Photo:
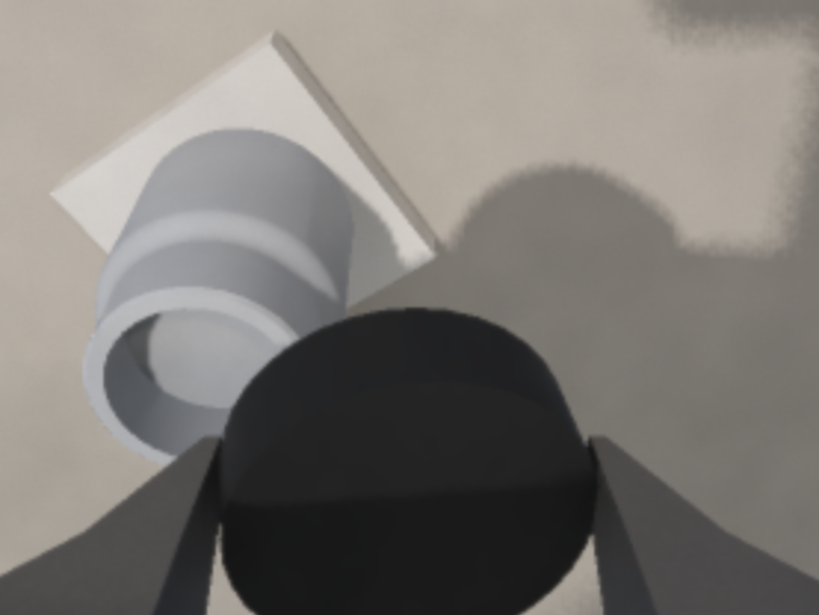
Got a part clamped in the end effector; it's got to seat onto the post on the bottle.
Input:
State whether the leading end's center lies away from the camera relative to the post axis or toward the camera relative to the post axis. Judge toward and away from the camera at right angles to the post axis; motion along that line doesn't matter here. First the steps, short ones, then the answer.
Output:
Leading end at x=396, y=449, post at x=200, y=388
Gap along the axis ≈ 42.8 mm
Pushed straight on, it lands at x=398, y=294
Its miss has a component of 122.5 px toward the camera
Scale that way ≈ 4.26 px/mm
Offset = 122.5 / 4.26 = 28.8 mm
Answer: Toward
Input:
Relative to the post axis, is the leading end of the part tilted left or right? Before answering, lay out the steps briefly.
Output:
Leading end at x=396, y=449
10 mm back along its center line: x=407, y=498
If it were straight, that would be at x=396, y=497
The difference has a component of 10.9 px right
At about 7.06 px/mm, that's 10.9 / 7.06 = 1.5 mm
Its rear end leans asin(1.5 / 10) = 9° that way, so its leading end points left
Answer: Left
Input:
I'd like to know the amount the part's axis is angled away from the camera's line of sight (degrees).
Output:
44°
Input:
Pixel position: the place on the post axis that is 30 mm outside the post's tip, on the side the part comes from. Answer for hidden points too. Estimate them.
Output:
x=168, y=497
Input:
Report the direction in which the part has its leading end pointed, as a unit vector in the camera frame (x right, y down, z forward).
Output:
[-0.15, -0.51, 0.84]
